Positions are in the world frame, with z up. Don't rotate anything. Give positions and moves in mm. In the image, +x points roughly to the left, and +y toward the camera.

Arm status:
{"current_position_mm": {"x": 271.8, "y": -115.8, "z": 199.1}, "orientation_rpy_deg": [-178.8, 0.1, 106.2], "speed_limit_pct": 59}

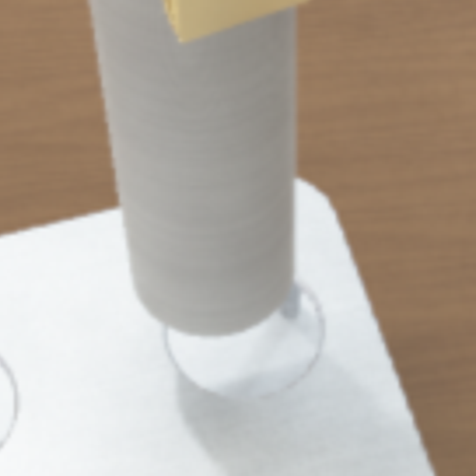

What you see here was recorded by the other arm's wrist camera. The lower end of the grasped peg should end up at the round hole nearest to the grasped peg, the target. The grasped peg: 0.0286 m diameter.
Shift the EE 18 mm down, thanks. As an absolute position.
{"x": 271.8, "y": -115.8, "z": 181.1}
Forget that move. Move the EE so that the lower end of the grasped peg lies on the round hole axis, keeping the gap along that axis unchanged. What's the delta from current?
{"x": -5.8, "y": -2.0, "z": 0.0}
